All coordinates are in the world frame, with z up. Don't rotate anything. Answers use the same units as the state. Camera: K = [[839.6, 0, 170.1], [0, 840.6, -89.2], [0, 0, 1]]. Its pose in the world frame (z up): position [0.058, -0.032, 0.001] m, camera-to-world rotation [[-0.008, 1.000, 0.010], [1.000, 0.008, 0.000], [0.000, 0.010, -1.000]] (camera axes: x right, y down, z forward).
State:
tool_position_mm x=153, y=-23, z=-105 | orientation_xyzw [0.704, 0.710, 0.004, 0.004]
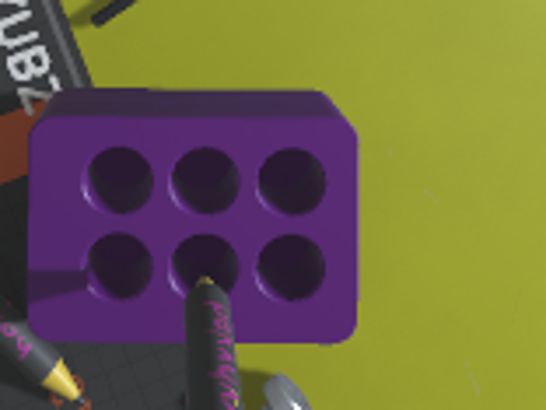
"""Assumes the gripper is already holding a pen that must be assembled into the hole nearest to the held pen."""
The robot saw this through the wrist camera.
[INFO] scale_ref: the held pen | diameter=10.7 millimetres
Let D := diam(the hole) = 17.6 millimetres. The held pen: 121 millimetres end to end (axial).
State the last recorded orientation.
[0.704, 0.710, 0.004, 0.004]

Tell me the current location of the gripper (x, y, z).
x=153, y=-23, z=-105
